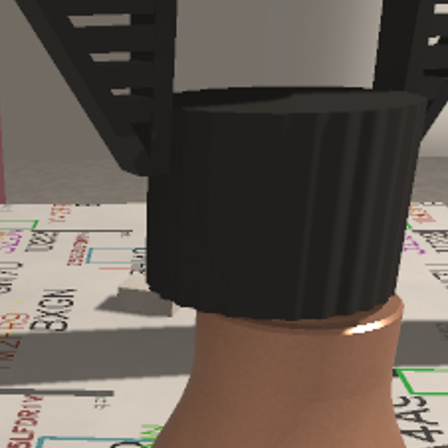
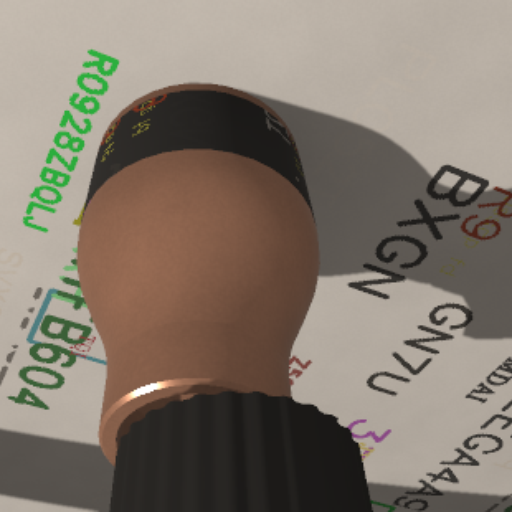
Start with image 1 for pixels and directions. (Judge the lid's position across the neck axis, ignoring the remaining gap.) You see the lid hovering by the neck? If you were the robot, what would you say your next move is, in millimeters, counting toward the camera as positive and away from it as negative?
-4.2 mm

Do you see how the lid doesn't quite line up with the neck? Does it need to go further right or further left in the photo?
It needs to go further right.

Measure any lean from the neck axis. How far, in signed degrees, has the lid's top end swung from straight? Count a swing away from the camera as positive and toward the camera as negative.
+2°

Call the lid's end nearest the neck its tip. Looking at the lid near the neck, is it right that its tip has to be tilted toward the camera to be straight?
No

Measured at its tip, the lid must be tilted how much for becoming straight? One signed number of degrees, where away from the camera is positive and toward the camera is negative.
+2°
